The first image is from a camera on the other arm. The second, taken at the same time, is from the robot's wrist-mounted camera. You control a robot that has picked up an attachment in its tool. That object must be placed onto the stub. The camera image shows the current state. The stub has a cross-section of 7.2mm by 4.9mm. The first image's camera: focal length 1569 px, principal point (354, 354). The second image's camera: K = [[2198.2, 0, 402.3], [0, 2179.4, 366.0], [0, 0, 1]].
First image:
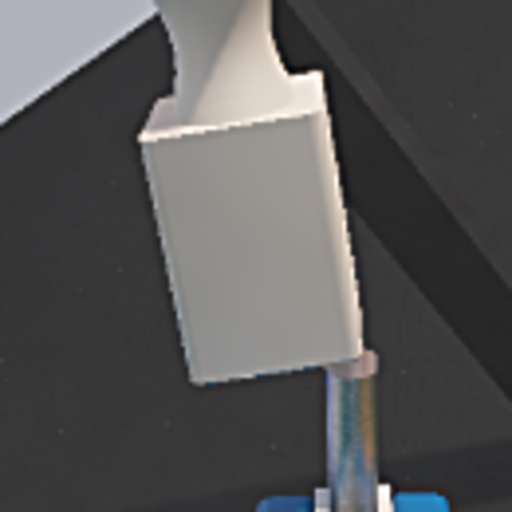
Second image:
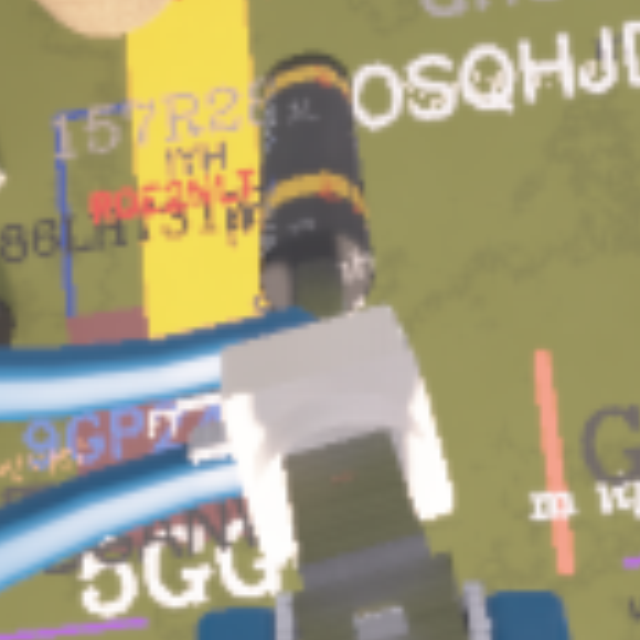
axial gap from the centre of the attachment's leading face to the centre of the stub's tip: 1.9 mm
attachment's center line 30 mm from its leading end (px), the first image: (220, 33)
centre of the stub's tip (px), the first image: (350, 363)
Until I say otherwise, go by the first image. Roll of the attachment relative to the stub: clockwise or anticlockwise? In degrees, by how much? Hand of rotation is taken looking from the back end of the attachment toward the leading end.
anticlockwise, 1°
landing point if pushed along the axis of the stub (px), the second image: (323, 391)
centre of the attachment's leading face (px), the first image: (279, 339)
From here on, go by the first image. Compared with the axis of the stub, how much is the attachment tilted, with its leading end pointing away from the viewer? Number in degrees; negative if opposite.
-4
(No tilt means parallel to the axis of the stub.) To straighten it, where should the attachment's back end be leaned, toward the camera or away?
It should be leaned toward the camera.
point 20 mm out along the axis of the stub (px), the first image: (347, 165)
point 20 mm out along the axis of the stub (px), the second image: (329, 537)
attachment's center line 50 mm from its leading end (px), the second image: (360, 539)
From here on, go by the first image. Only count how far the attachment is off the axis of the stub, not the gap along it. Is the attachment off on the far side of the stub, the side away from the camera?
Yes
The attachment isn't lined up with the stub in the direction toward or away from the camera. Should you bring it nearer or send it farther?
Nearer
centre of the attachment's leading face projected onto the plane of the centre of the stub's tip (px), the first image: (280, 357)
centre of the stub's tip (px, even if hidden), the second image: (325, 453)
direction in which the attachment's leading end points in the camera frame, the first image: [0.16, 0.92, 0.36]
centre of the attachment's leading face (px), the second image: (324, 398)
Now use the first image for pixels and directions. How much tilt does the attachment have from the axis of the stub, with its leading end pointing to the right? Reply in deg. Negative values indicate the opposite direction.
+8
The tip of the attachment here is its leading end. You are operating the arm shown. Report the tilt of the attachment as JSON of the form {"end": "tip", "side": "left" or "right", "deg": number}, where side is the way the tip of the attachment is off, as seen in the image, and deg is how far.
{"end": "tip", "side": "right", "deg": 8}
